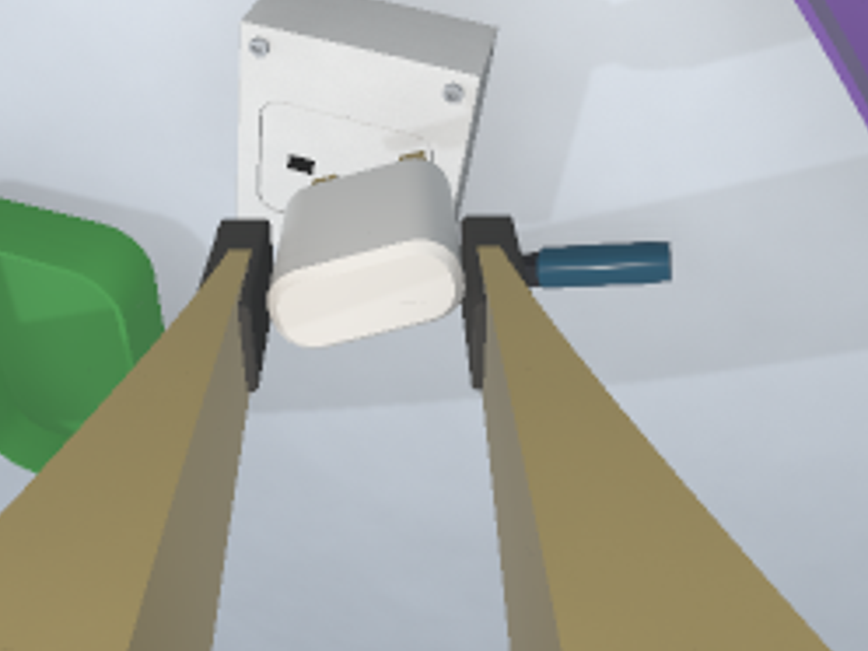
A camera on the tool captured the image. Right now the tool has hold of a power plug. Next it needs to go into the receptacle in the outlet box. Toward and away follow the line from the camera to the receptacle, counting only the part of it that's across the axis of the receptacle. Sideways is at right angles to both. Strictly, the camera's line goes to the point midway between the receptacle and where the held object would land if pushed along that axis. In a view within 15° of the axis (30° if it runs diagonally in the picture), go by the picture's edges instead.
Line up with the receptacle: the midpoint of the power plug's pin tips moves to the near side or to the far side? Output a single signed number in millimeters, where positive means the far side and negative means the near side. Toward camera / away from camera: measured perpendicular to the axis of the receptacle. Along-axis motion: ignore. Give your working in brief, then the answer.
Tip at (369, 171), receptacle at (341, 175)
Gap along the axis ≈ 8.7 mm
Pushed straight in, it lands at (379, 150)
Its miss has a component of 38.3 px to the near side
Scale that way ≈ 3.03 px/mm
Offset = 38.3 / 3.03 = 12.6 mm
=> 12.6
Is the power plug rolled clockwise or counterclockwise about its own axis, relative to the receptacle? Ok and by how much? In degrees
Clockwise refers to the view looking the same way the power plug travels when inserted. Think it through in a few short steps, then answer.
Across its tip, its midline runs from (314, 186) to (426, 156)
Matched to the receptacle, that would run from (311, 164) to (427, 179)
So it's rolled about 25° counterclockwise
=> Counterclockwise, 25°
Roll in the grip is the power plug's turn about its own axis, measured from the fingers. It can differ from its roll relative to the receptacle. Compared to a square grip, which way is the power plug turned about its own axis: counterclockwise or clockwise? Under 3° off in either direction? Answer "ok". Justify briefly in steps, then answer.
Across its tip, its midline runs from (314, 186) to (426, 156)
Square in the fingers, that would run from (311, 172) to (428, 170)
So it's rolled about 16° counterclockwise
=> Counterclockwise
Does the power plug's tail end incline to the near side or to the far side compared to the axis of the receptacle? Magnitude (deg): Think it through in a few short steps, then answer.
Tip at (369, 171)
50 mm back along its center line: (366, 278)
If it were straight, that would be at (302, 315)
The difference has a component of 49.7 px to the near side
At about 3.36 px/mm, that's 49.7 / 3.36 = 14.8 mm
Its tail end leans asin(14.8 / 50) = 17° that way, so its tip points to the far side
=> Near side, 17°
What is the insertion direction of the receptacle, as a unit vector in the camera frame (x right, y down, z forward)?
[0.27, -0.58, 0.77]
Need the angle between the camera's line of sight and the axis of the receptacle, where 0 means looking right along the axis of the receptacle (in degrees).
41°
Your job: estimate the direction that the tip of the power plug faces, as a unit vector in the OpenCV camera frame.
[0.01, -0.42, 0.91]
